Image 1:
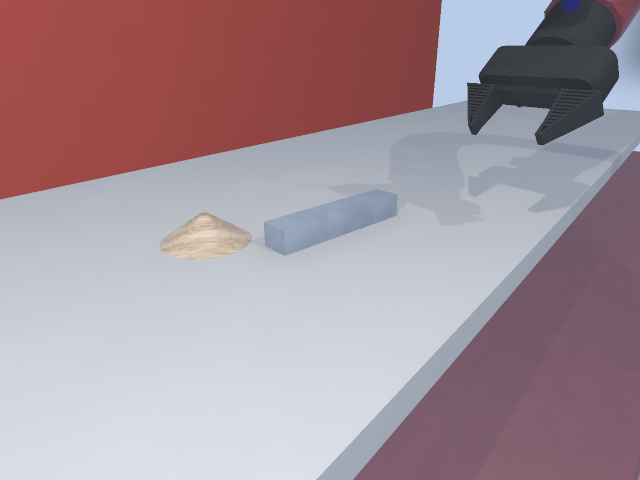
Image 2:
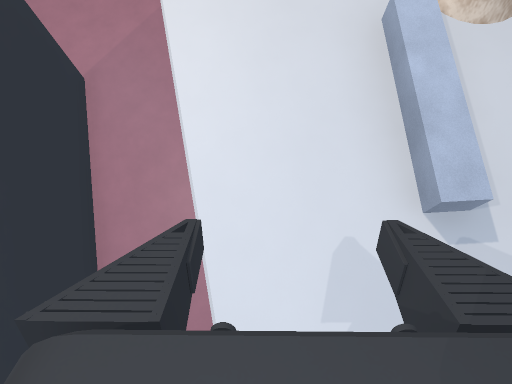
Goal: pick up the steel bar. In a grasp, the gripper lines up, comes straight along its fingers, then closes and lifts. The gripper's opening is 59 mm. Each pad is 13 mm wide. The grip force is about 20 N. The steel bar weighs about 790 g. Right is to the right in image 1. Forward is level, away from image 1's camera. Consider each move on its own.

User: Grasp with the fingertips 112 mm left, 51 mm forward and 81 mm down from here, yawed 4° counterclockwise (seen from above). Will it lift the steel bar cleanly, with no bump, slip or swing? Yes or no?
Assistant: No

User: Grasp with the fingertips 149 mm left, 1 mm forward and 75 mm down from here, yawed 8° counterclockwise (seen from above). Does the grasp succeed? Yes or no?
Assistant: Yes

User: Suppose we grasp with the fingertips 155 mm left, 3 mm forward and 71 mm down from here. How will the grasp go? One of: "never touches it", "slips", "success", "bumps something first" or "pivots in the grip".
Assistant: success

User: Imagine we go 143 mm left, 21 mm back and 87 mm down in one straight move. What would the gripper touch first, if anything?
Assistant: The steel bar

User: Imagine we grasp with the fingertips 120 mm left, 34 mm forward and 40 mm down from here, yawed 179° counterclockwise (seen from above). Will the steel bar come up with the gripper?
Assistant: No

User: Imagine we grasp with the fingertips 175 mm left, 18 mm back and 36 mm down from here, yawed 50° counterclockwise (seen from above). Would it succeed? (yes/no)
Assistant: no

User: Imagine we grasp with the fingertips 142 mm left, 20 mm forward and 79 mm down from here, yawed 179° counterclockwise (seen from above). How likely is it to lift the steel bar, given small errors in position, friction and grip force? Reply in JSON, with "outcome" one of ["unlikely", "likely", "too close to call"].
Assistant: {"outcome": "likely"}

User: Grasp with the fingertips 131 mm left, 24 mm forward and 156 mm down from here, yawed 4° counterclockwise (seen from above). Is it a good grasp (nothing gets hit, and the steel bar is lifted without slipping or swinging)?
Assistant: No.
